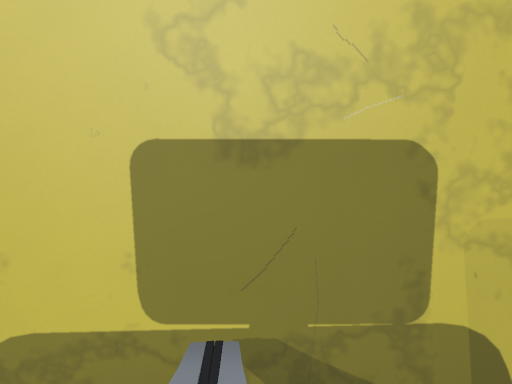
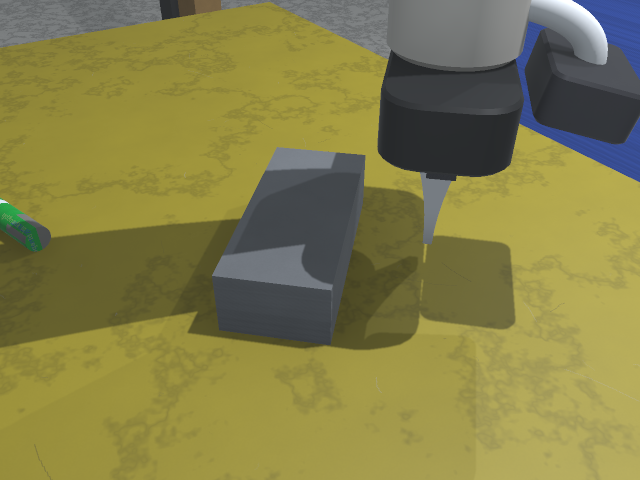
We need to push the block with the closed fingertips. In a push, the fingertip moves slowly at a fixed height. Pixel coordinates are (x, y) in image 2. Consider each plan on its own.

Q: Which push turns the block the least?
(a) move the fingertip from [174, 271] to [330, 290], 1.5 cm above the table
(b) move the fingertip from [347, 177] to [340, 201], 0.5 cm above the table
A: (b)

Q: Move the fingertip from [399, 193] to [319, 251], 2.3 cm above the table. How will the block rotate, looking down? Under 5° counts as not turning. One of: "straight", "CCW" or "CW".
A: CW

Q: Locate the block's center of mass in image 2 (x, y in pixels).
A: [300, 233]

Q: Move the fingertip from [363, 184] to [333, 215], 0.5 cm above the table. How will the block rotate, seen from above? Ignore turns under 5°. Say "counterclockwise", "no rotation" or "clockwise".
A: no rotation

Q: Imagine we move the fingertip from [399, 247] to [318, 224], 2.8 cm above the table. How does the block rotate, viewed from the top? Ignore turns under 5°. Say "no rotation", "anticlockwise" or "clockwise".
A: no rotation

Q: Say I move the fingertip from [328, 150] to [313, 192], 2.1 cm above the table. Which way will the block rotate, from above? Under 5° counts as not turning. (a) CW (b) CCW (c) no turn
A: c

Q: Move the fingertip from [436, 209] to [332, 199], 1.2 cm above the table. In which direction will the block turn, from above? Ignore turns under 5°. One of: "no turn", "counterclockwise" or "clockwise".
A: counterclockwise

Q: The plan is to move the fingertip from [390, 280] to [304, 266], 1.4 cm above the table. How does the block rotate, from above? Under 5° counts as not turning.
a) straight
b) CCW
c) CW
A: c

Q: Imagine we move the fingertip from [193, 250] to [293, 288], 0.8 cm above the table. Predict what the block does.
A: It slides, and turns counterclockwise by about 30° (seen from above).

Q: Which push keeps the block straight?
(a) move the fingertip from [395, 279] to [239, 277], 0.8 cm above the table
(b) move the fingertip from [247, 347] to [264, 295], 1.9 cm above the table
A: (b)
